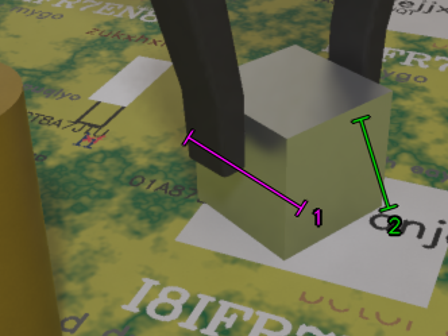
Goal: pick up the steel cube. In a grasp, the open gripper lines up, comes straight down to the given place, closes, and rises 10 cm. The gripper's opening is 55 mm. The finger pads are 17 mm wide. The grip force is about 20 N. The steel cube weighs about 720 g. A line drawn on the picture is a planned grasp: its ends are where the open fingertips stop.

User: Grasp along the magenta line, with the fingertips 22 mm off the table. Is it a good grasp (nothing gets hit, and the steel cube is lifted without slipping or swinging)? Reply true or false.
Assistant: true
